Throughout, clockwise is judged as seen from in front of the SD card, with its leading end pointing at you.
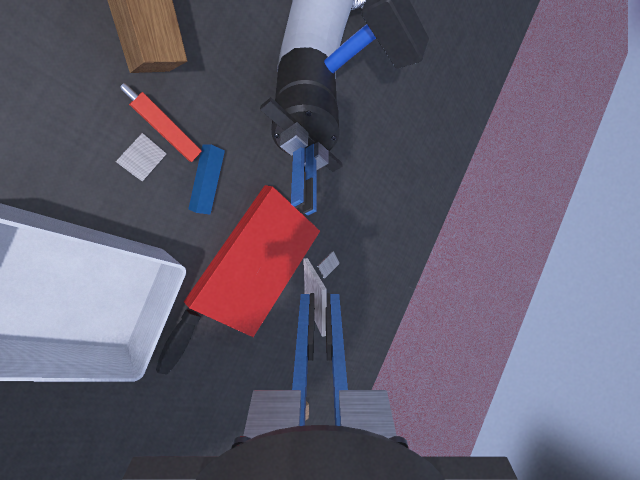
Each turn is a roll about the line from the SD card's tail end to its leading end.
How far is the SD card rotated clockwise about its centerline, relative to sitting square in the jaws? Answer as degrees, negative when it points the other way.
0.6
